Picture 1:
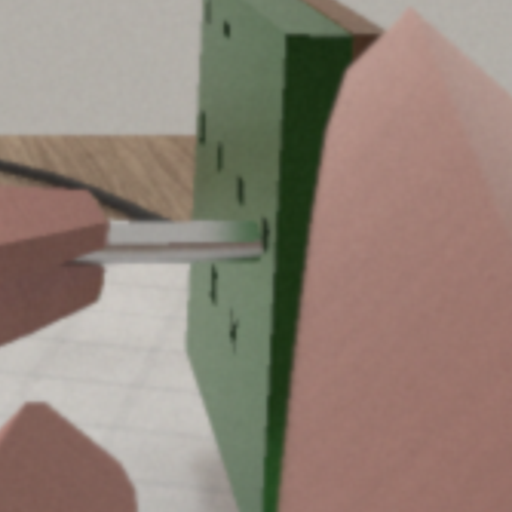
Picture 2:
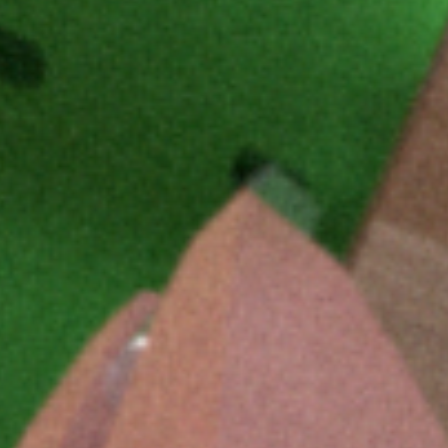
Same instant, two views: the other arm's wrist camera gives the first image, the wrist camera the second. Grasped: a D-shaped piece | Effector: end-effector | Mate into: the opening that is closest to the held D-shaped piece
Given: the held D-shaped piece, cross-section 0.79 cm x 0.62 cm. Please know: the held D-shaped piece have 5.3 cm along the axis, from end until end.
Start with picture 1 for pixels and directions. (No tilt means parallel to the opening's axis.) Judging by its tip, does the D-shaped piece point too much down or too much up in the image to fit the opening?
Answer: up

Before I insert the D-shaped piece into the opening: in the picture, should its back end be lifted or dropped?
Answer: Lifted

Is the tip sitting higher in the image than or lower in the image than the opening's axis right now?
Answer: lower

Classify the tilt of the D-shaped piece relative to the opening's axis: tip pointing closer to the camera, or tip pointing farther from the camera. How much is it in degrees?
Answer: farther, 4 degrees

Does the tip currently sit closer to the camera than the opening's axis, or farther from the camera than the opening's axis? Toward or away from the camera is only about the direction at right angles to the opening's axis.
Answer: closer

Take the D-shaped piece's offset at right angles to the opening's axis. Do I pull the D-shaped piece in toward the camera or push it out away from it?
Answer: Push it out away from the camera, 2.3 mm.

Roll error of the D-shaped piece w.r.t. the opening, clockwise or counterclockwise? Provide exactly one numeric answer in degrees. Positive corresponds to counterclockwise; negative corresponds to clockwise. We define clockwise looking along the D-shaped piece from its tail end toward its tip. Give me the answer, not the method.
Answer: -21

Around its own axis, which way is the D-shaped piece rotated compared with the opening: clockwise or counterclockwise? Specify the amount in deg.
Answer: clockwise, 21 degrees
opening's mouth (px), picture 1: [265, 231]
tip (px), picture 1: [258, 240]
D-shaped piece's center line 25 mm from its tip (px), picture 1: [131, 242]
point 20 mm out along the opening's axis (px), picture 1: [164, 230]
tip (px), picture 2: [282, 201]
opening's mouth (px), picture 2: [267, 179]
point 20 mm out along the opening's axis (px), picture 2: [217, 221]
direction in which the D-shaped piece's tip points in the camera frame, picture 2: [0.21, -0.03, 0.98]
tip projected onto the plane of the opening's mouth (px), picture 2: [286, 198]
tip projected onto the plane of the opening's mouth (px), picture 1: [267, 240]
